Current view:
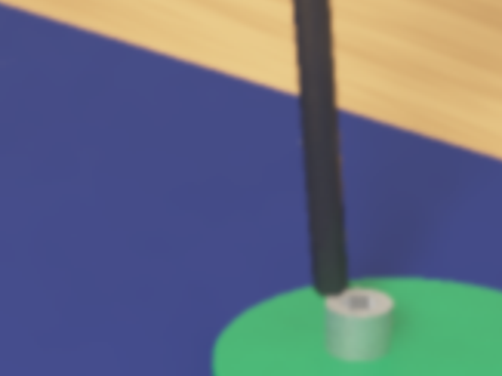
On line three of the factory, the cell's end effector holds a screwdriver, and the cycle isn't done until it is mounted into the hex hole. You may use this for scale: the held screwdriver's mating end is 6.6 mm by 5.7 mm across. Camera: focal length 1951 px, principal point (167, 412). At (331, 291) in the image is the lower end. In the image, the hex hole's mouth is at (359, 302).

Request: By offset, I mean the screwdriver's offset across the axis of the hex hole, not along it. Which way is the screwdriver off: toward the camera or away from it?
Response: Toward the camera, 2 mm.

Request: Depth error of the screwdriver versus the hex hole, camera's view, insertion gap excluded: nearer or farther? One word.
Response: nearer

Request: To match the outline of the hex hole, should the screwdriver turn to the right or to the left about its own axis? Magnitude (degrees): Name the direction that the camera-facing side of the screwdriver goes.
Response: Can't tell exactly from this view: probably between 14° left and 26° right. I'd look again from closer, or from another side.

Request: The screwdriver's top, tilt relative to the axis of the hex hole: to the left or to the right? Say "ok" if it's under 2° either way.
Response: Left

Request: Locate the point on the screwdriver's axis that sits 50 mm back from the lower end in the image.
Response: (313, 28)

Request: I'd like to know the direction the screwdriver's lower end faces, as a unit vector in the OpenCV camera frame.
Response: [0.10, 0.85, 0.51]

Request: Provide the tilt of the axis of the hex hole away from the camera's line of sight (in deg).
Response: 65°

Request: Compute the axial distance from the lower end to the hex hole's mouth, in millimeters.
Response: 3 mm

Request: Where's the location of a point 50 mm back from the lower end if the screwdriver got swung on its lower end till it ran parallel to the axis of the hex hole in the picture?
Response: (339, 21)

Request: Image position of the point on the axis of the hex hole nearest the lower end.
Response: (359, 286)

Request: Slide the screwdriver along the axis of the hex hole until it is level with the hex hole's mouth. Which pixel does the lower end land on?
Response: (330, 307)
